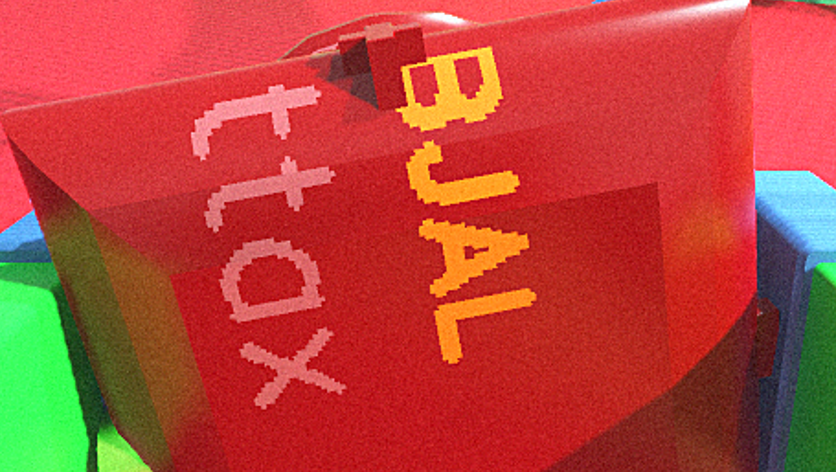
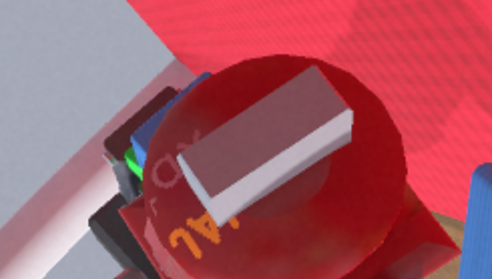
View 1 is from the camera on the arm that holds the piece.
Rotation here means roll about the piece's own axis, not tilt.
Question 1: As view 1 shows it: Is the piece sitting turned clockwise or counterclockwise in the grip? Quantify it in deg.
counterclockwise, 9.0°

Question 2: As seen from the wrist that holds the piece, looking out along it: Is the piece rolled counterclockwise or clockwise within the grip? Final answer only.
counterclockwise
